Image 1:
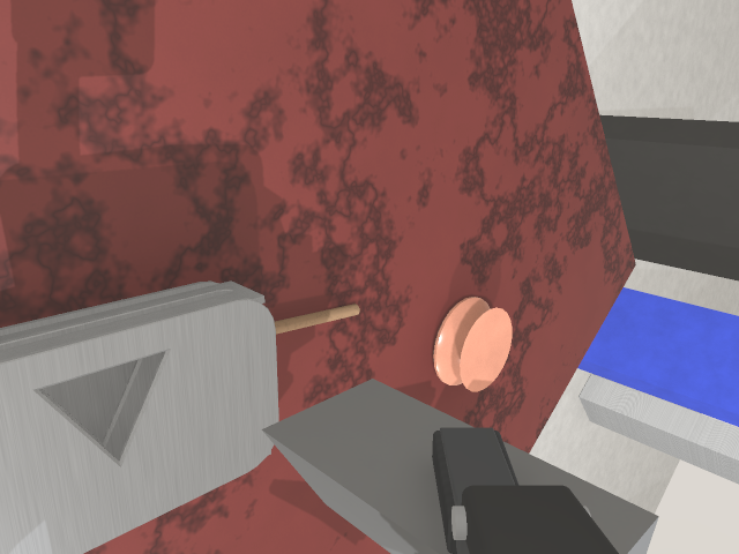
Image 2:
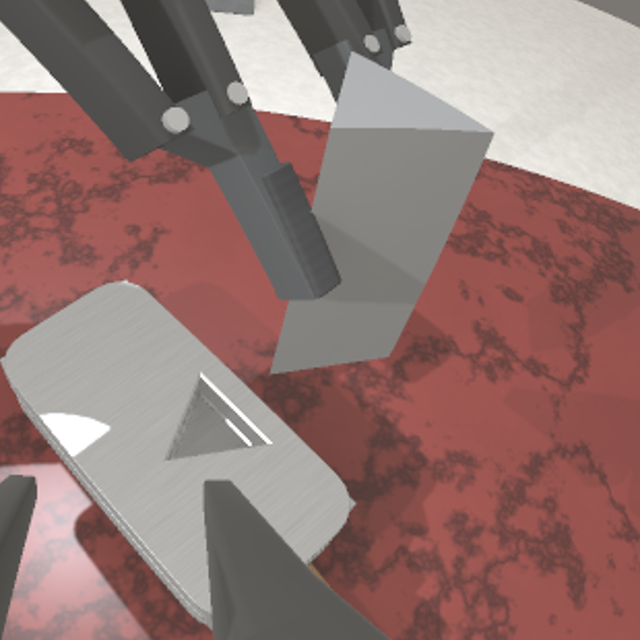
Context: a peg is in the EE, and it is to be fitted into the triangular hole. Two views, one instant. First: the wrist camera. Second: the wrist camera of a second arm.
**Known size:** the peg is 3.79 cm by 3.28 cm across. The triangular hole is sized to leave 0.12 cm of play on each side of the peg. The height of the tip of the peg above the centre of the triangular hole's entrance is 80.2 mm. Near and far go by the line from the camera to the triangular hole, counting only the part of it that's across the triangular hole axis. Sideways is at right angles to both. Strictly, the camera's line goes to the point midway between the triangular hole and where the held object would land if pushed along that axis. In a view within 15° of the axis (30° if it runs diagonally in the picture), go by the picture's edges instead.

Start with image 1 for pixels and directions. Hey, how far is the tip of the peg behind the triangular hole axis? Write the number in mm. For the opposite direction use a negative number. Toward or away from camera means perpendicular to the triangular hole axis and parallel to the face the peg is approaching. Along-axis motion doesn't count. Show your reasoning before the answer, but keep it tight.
Image 1: tip at (323, 437), triangular hole at (112, 402)
Image 2: tip at (319, 335), triangular hole at (211, 424)
Let g be the gap along the axis, d the offset away from image 1's camera, and s the offset downward in image 1
s ≈ -29.2 mm
In image 1 it looks 45.6 mm out along the axis: 0.54 g + 0.83 d + 0.1 s = 45.6
In image 2 it looks 30.2 mm out along the axis: 0.47 g - 0.88 d + 0.07 s = 30.2
Solving: g = 80.3 mm, d = 6.2 mm
Final answer: 6.2
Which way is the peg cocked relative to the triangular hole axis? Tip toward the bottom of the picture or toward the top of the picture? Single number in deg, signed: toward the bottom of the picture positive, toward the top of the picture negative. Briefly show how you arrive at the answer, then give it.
Tip at (323, 437)
30 mm back along its center line: (403, 488)
If it were straight, that would be at (403, 490)
The difference has a component of 1.1 px toward the top of the picture
At about 4.33 px/mm, that's 1.1 / 4.33 = 0.3 mm
Its rear end leans asin(0.3 / 30) = 1° that way, so its tip points toward the bottom of the picture
Final answer: 1
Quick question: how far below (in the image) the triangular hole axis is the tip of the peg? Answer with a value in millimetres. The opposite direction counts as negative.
-29.2
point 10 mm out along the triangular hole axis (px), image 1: (124, 413)
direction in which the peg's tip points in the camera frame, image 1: [-0.69, -0.21, 0.69]
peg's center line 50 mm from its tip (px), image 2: (362, 207)
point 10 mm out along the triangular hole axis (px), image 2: (213, 412)
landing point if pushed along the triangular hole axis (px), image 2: (278, 451)
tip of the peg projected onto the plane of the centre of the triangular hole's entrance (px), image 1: (182, 345)
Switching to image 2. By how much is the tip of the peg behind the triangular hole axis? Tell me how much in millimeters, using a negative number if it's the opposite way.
-4.9
